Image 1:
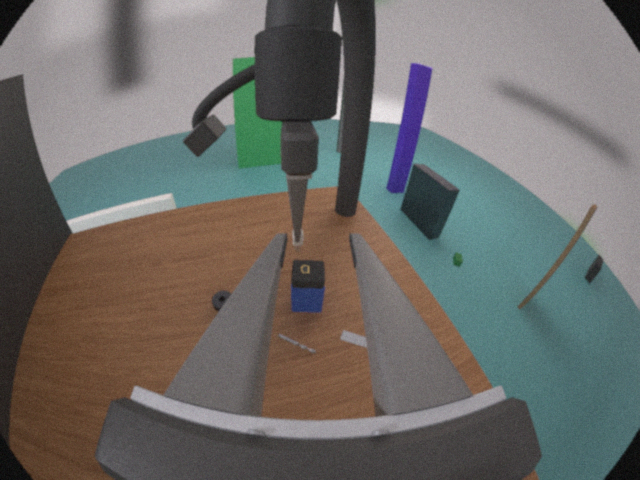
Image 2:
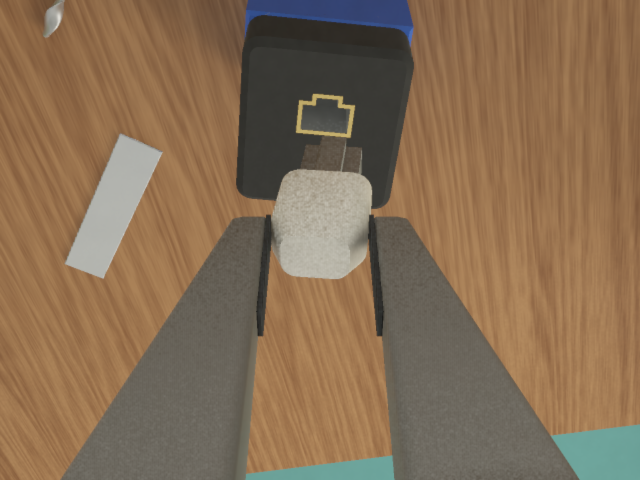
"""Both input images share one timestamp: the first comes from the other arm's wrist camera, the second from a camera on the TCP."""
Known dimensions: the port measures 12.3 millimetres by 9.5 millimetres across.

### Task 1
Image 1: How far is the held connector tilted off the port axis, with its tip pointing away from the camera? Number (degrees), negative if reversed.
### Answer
+6.2
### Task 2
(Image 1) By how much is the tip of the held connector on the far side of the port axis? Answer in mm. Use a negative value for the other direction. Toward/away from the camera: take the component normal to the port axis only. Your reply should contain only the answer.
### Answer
+0.7
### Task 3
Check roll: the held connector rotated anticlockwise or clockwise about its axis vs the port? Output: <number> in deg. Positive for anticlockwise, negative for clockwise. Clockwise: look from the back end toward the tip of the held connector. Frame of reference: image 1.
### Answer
+5.9
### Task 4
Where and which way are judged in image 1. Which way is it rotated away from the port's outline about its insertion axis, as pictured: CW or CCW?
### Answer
CCW
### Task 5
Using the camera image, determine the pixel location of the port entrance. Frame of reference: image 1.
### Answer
(305, 269)
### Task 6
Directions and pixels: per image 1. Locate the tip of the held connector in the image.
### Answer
(297, 248)
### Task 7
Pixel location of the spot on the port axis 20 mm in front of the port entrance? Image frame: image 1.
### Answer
(306, 259)
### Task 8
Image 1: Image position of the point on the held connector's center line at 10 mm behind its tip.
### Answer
(297, 243)
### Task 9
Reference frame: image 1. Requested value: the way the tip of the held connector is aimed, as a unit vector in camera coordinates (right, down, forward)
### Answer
[-0.07, 0.68, 0.73]
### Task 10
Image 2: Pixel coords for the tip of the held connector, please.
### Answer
(334, 159)
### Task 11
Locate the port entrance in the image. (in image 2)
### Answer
(325, 119)
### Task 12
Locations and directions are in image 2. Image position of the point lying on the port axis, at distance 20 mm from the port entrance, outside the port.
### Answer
(325, 158)
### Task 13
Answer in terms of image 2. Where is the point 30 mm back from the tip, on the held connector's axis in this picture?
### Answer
(317, 242)
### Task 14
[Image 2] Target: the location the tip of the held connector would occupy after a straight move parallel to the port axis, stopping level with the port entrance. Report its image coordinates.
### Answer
(332, 78)
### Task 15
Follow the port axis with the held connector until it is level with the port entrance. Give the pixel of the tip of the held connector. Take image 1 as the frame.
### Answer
(297, 268)
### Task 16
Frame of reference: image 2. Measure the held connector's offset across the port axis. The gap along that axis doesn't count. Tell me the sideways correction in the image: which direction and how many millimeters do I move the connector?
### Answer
Left, 1.9 mm
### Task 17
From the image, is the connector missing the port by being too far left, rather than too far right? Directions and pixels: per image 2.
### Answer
No
